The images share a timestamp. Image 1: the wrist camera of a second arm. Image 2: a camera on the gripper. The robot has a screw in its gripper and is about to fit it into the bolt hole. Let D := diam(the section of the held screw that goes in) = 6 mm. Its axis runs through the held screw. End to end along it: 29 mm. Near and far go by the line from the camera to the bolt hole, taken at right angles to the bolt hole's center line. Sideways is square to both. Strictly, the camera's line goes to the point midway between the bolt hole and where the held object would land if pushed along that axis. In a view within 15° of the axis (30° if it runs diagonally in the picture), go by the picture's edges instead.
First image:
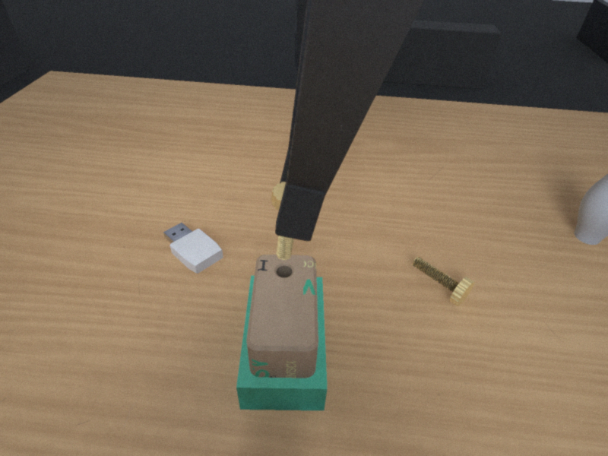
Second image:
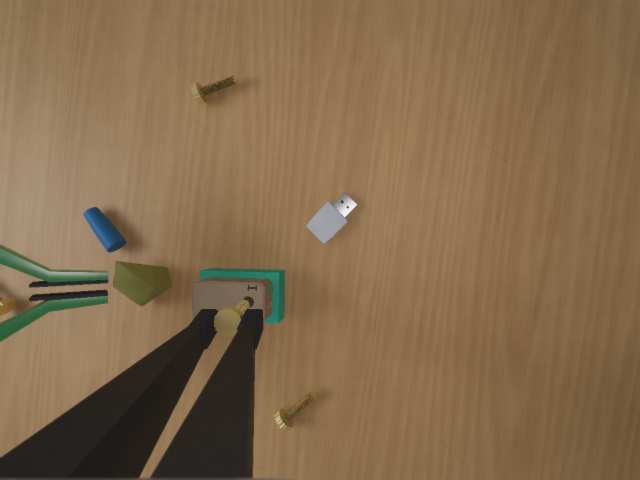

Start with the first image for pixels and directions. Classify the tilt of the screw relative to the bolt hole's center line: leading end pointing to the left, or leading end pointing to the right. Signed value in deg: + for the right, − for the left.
-6

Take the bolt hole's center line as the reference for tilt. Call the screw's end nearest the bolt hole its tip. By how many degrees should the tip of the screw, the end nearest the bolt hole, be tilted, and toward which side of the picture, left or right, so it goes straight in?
6° to the right

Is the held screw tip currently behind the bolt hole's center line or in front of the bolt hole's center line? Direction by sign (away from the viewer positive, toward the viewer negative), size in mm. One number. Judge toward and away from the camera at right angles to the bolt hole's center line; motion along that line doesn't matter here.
1

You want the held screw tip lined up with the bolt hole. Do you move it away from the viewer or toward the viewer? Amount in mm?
1 mm toward

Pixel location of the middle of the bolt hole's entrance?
[284, 270]

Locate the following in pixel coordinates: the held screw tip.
[283, 255]

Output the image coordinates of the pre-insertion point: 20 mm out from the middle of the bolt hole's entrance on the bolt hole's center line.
[284, 233]

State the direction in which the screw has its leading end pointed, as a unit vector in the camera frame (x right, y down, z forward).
[-0.14, 0.77, 0.62]

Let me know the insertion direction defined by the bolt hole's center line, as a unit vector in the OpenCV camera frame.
[-0.03, 0.74, 0.67]

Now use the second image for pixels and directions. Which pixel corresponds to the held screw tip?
[244, 304]

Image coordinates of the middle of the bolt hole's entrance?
[248, 302]

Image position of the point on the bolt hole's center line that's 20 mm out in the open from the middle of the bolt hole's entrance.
[236, 309]

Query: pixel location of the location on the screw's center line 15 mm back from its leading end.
[236, 313]

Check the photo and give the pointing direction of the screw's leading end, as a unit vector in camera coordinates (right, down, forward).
[0.07, -0.13, 0.99]

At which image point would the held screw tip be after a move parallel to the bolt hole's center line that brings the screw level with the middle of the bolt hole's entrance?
[249, 301]

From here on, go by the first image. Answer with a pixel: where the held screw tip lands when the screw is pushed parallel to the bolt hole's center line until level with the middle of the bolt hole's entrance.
[283, 269]

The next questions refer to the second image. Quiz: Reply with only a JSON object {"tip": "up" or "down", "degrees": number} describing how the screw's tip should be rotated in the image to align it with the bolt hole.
{"tip": "down", "degrees": 7}

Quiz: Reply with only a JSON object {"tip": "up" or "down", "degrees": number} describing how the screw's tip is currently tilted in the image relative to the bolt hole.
{"tip": "up", "degrees": 7}
